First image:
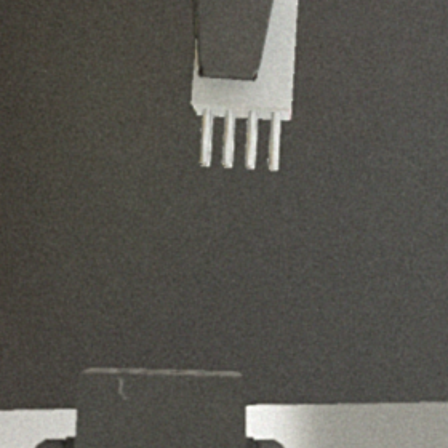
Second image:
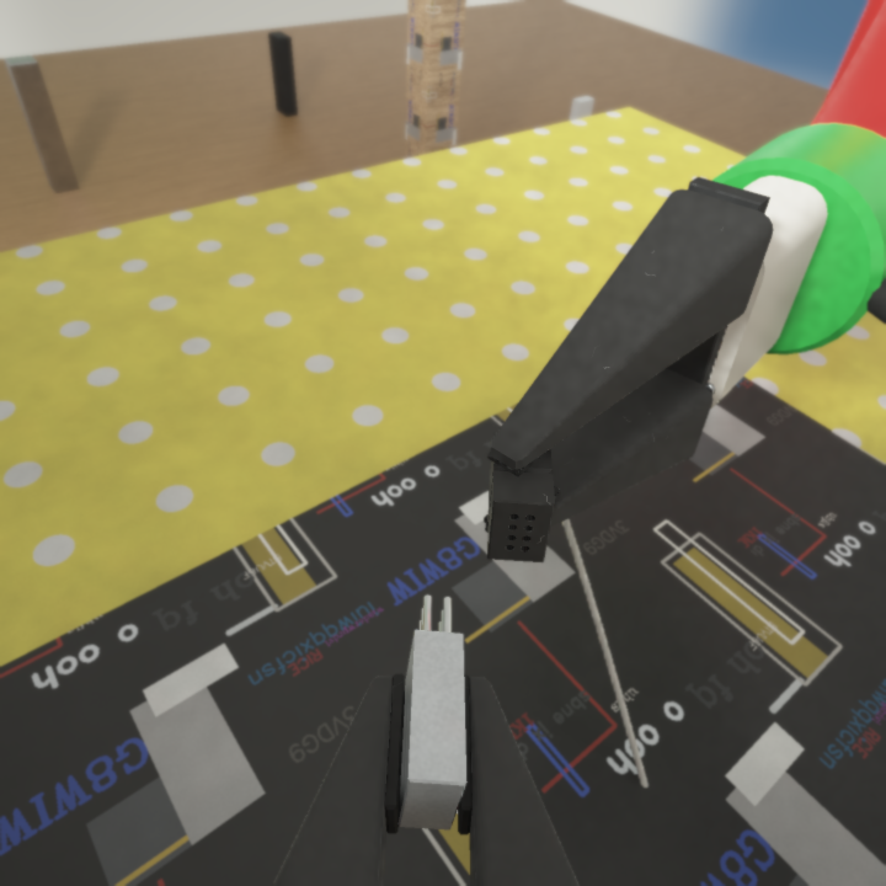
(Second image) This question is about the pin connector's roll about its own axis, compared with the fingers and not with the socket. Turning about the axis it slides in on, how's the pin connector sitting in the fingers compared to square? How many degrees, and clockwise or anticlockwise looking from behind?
7 degrees clockwise
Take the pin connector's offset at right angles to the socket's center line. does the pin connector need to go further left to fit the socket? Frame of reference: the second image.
no
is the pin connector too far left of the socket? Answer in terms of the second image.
yes
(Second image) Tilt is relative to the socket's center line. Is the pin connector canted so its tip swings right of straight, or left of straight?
Left
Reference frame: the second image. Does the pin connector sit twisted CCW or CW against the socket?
It sits twisted 7° CW.
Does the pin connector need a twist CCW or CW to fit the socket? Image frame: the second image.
It needs a 7° twist CCW.
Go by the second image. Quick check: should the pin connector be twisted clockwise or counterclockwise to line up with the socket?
counterclockwise
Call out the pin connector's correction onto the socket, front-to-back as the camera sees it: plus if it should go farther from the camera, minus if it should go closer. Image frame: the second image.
+11.2 mm
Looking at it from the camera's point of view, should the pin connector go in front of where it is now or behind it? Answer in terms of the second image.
behind
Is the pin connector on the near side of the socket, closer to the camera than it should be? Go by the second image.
Yes
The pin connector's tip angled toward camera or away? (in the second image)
away
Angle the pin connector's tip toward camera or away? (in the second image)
toward
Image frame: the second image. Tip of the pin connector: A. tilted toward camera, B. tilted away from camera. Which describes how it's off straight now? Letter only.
B
